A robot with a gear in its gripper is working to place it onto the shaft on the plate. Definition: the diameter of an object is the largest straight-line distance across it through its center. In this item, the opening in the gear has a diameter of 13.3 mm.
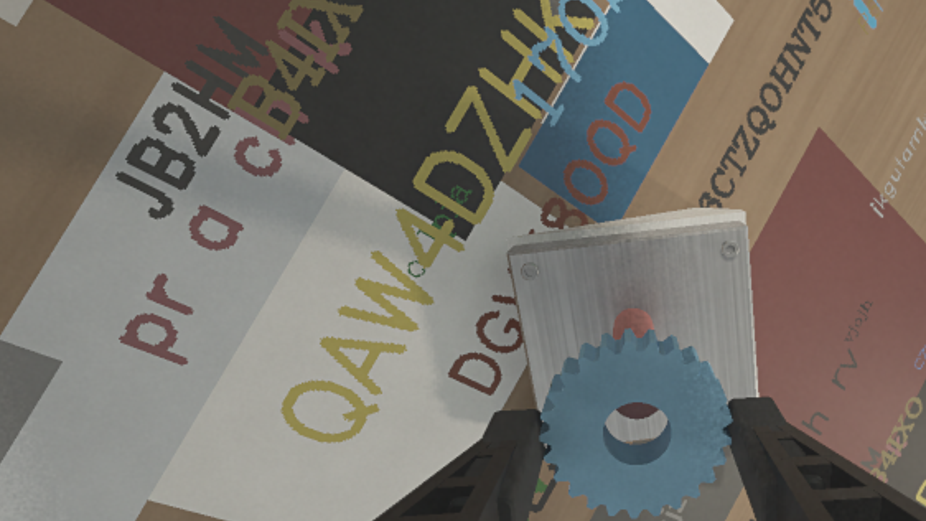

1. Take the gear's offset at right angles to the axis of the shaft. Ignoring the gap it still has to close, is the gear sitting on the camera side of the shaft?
No
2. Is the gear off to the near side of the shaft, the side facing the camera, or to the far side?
far
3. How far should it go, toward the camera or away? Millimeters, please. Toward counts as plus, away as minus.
+4.6 mm
